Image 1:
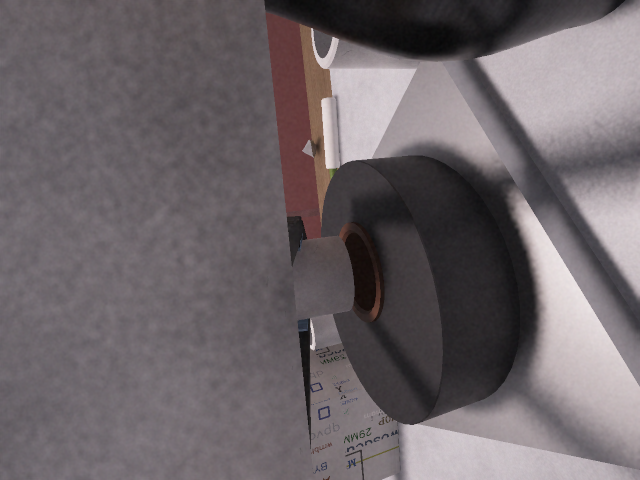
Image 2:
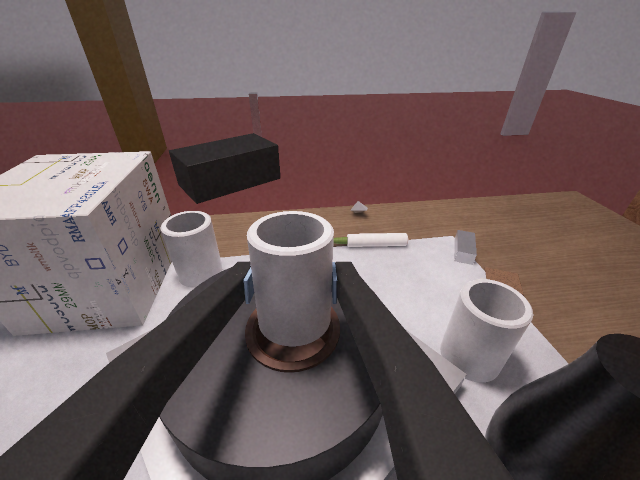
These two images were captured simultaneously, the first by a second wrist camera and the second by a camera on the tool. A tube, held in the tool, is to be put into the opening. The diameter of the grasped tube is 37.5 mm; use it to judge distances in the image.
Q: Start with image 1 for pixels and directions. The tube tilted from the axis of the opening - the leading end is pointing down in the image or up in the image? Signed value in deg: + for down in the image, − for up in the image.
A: +2
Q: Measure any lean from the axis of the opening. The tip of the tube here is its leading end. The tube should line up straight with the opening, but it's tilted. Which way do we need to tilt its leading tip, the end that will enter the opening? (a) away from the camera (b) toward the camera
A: a
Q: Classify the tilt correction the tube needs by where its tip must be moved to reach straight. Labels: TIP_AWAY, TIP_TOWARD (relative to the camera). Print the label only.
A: TIP_AWAY
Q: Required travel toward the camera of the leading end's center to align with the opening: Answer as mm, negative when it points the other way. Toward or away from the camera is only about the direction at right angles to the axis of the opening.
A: -1
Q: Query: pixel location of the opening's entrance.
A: (355, 272)
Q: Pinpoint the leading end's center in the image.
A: (341, 272)
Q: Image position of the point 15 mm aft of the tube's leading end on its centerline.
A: (312, 277)
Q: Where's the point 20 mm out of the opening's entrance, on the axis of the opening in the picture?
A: (318, 279)
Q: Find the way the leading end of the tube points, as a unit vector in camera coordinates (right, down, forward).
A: [0.97, -0.13, 0.21]
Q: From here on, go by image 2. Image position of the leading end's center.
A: (294, 317)
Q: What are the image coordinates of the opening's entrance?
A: (293, 326)
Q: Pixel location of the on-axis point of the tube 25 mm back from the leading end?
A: (292, 279)
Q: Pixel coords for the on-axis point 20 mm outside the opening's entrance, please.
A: (291, 300)
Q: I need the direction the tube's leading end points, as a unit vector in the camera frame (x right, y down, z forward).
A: [-0.01, 0.85, 0.52]
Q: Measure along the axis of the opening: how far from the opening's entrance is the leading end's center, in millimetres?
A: 8 mm
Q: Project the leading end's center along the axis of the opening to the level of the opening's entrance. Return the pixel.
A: (295, 327)
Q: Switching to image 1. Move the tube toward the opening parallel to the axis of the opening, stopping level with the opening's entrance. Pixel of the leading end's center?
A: (356, 270)
